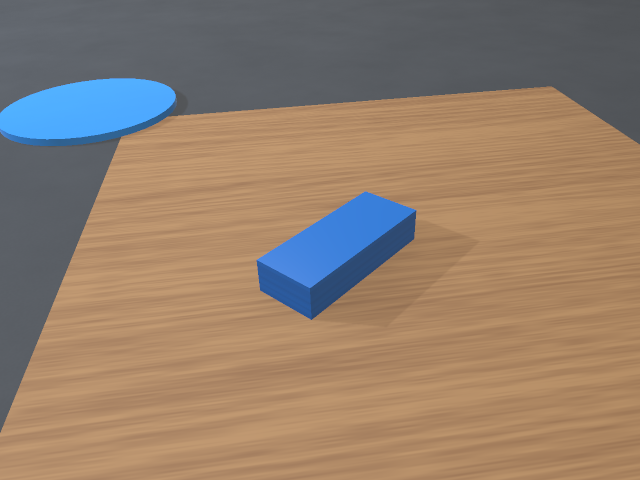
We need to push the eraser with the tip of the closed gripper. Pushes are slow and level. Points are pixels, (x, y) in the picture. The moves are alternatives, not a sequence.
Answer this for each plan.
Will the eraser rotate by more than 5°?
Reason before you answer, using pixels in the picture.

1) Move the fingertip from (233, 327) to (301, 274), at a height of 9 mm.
Center of mass: (341, 248)
The line of the push goes through the center of mass.
That leaves almost no lever to turn it.
Answer: No.

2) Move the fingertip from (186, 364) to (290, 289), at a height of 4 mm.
Center of mass: (341, 248)
The line of the push goes through the center of mass.
That leaves almost no lever to turn it.
Answer: No.

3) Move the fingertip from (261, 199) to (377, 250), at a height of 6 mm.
Center of mass: (341, 248)
Looking along the push, its line passes 7 mm left of the center of mass.
Pushing on the left turns it clockwise.
Answer: Yes.

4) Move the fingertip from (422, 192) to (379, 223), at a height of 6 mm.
Center of mass: (341, 248)
The line of the push goes through the center of mass.
That leaves almost no lever to turn it.
Answer: No.
